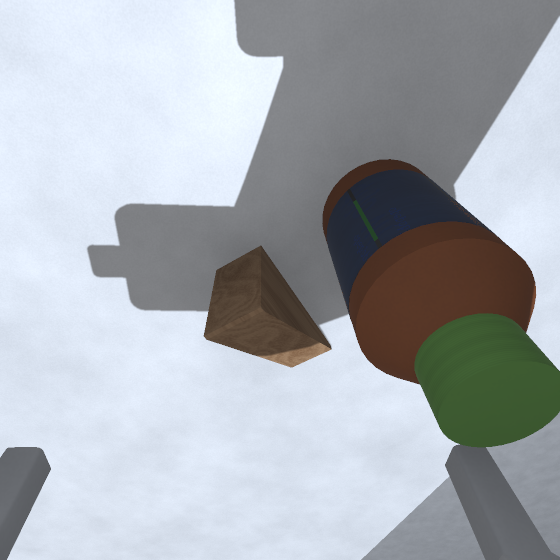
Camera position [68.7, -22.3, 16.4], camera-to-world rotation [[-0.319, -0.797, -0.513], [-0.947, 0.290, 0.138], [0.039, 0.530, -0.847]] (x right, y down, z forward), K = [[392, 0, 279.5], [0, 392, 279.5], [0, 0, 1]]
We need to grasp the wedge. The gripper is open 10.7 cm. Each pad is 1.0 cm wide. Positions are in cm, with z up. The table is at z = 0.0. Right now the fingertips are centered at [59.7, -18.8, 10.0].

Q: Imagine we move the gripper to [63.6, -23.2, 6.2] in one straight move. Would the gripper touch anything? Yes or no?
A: Yes

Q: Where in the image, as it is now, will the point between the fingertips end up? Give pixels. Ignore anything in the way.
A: [354, 220]
